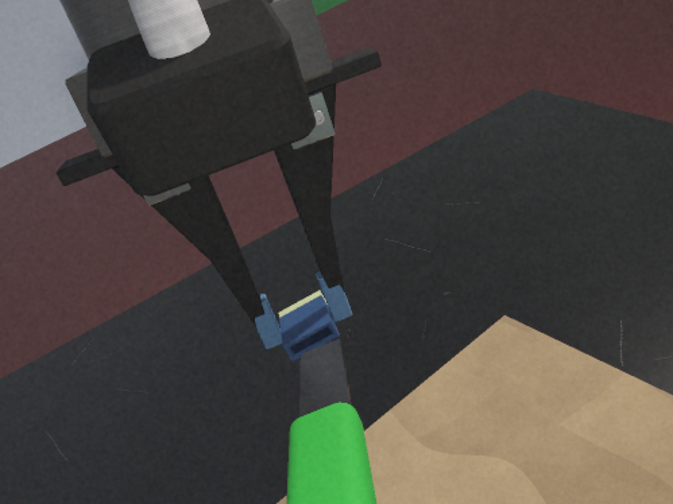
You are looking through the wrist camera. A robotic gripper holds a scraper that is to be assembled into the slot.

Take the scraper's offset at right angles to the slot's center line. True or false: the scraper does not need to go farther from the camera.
False
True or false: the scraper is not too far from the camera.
True
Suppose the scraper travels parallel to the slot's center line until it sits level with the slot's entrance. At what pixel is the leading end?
(317, 333)
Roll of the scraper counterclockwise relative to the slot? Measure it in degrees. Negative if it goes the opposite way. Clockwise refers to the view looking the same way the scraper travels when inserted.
-5
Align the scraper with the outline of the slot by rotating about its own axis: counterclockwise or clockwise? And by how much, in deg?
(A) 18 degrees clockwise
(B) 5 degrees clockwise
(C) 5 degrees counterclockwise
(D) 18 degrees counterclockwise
C
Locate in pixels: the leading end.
(321, 347)
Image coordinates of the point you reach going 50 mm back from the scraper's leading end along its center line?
(324, 406)
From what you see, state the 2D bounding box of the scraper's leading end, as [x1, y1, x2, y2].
[301, 338, 340, 356]
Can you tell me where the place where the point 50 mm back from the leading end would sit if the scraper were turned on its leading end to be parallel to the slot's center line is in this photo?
(336, 401)
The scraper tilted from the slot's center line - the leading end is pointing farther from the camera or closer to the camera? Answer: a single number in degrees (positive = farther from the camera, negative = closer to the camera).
-1
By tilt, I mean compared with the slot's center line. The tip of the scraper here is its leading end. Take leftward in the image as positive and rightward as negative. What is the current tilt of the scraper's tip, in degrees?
-5°
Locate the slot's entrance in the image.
(311, 341)
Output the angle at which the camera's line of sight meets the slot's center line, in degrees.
20 degrees
